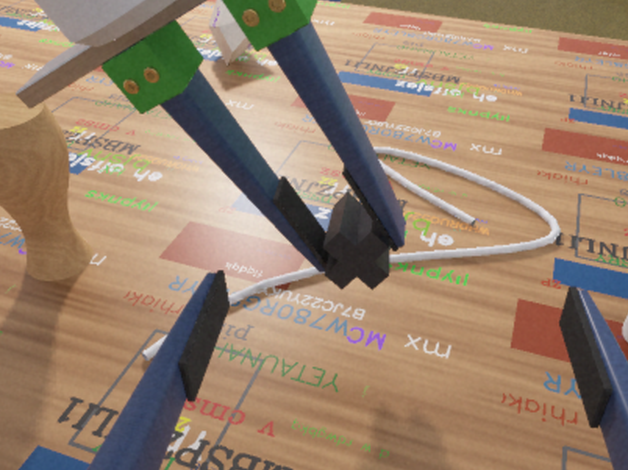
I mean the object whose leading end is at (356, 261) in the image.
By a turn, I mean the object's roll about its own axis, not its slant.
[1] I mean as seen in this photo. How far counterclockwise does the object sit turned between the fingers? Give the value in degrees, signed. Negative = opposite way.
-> 21
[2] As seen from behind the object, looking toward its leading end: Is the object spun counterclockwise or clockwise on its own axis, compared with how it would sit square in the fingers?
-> Clockwise
